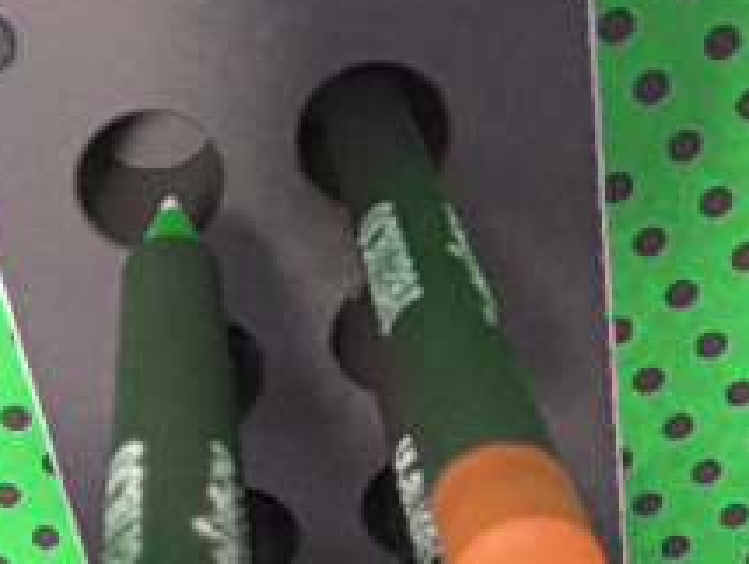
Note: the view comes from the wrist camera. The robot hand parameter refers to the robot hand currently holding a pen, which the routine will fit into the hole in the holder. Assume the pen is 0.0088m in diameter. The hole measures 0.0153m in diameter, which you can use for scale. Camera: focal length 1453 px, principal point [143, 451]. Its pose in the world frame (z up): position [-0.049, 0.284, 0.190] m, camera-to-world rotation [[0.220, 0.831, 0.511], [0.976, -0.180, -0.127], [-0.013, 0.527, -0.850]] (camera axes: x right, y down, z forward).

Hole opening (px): [150, 185]
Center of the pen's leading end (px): [171, 201]
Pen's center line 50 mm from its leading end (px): [173, 482]
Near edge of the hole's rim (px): [150, 113]
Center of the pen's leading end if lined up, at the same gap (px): [149, 217]
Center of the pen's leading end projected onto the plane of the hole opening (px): [171, 169]
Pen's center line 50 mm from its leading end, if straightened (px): [173, 482]
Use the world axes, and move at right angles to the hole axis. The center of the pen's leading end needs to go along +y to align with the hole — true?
No
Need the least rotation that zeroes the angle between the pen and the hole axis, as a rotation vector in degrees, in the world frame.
[0, 0, 0]
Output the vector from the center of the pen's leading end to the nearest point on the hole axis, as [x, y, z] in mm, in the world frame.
[1.2, -2.4, 0.0]
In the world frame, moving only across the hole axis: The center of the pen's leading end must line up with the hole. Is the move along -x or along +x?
+x
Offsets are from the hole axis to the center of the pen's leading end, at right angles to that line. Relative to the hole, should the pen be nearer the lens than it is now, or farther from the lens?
Farther
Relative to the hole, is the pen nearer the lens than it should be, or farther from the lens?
Nearer
